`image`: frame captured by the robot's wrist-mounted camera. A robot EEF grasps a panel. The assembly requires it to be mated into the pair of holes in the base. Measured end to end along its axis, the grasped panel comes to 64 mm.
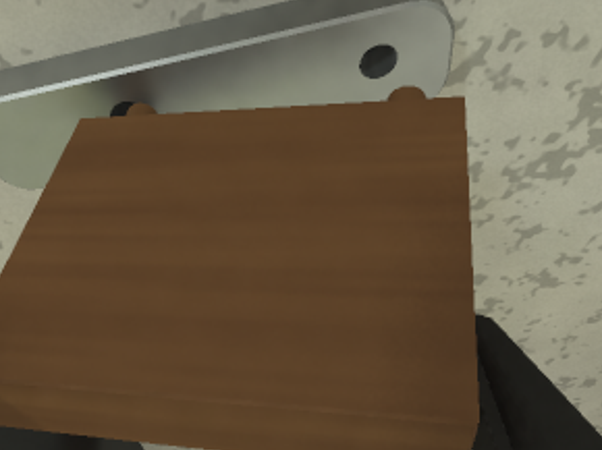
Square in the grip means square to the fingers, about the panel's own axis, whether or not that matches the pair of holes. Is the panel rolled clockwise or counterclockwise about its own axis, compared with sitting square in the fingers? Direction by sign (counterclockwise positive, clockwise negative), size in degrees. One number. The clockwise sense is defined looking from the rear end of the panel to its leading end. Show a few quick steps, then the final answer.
Across its leading end, its midline runs from (129, 116) to (425, 99)
Square in the fingers, that would run from (124, 85) to (417, 132)
So it's rolled about 14° counterclockwise
Answer: 14
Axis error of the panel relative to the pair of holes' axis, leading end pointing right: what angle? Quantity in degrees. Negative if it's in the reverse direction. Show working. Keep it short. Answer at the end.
Leading end at (266, 108)
50 mm back along its center line: (211, 331)
If it were straight, that would be at (307, 336)
The difference has a component of 93.6 px left
At about 7.67 px/mm, that's 93.6 / 7.67 = 12.2 mm
Its rear end leans asin(12.2 / 50) = 14° that way, so its leading end points right
Answer: 14
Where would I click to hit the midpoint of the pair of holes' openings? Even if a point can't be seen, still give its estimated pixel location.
(248, 90)
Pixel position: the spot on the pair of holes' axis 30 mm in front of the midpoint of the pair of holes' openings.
(265, 201)
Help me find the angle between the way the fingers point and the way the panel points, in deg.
14°
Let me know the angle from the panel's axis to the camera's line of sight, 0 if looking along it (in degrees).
35°
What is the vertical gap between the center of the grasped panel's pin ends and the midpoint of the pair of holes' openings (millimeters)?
6.8 mm
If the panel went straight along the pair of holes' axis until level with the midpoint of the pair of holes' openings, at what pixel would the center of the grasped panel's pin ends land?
(262, 86)
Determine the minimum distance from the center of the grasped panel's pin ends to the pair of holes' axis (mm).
2.6 mm
